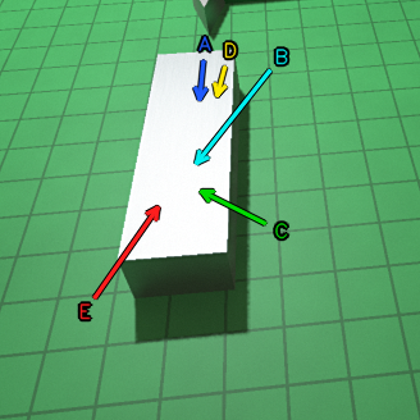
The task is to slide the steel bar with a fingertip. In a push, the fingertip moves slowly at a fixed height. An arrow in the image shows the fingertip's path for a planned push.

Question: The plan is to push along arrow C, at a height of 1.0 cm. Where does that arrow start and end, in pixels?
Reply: From [264, 223] to [201, 191]

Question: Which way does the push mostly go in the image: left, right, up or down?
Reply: left

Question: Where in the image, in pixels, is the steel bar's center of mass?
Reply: [191, 156]

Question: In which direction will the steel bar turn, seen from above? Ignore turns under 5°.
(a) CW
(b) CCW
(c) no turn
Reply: a
